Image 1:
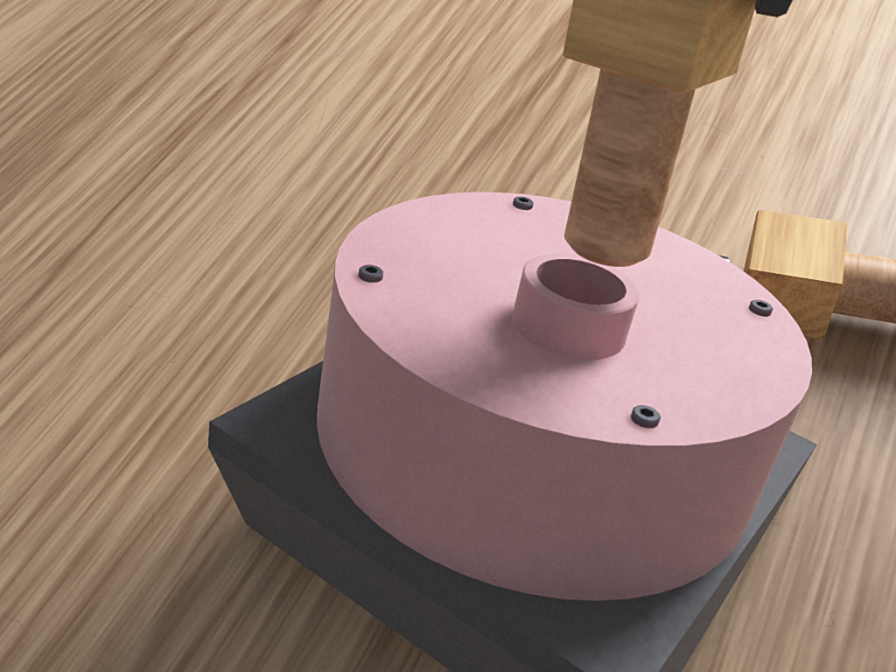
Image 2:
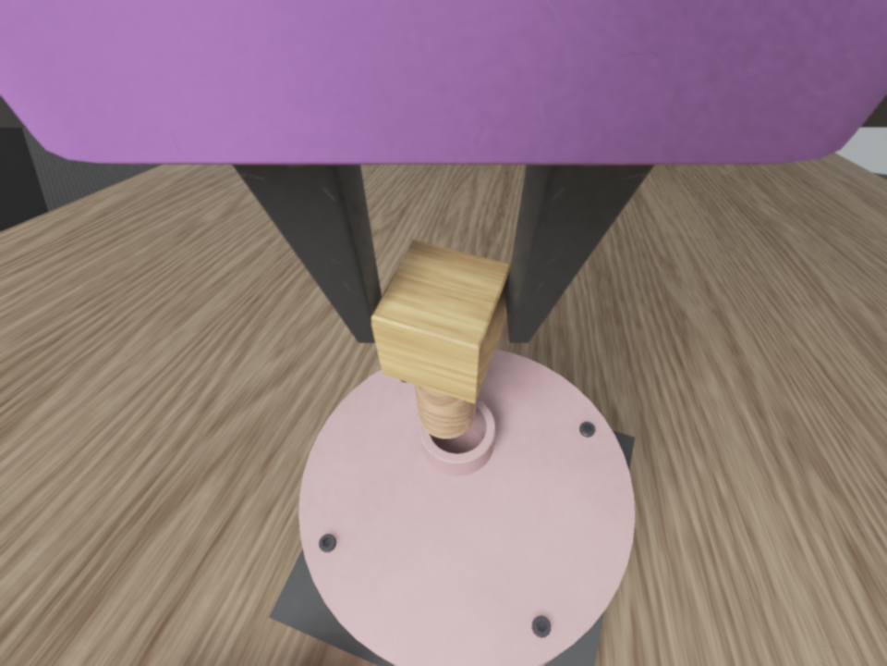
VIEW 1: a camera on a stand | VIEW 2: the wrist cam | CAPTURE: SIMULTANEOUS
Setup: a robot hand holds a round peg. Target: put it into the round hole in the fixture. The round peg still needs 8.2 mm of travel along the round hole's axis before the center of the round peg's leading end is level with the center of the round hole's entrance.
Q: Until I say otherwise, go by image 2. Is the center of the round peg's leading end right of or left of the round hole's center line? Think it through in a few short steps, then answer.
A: Tip at (446, 414), round hole at (457, 426)
Gap along the axis ≈ 8.2 mm
Pushed straight in, it lands at (447, 425)
Its miss has a component of 9.4 px left
Scale that way ≈ 3.05 px/mm
Offset = 9.4 / 3.05 = 3.1 mm
Final answer: left
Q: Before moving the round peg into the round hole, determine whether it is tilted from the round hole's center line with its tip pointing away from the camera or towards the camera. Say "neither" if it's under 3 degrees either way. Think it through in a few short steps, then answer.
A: If it were straight, the round peg would be seen about 27° from end-on
It's seen about 26° from end-on
Its rear end leans 27 - 26 = 1° towards the camera, so its tip points away from the camera
Final answer: neither
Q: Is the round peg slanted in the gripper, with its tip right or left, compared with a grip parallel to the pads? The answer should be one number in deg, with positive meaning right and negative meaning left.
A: 1
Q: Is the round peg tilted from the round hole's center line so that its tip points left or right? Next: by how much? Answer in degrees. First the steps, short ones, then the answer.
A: Tip at (446, 414)
50 mm back along its center line: (444, 322)
If it were straight, that would be at (437, 319)
The difference has a component of 6.9 px right
At about 4.18 px/mm, that's 6.9 / 4.18 = 1.7 mm
Its rear end leans asin(1.7 / 50) = 2° that way, so its tip points left
Final answer: left, 2 degrees
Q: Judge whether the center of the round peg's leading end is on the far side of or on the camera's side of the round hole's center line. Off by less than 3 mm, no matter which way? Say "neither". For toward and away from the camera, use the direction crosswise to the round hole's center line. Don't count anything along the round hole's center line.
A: neither
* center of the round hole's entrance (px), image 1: (581, 280)
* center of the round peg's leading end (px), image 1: (605, 250)
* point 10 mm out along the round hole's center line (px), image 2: (456, 412)
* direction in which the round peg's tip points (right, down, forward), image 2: [0.02, 0.56, 0.83]
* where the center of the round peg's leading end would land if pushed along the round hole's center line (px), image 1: (595, 285)
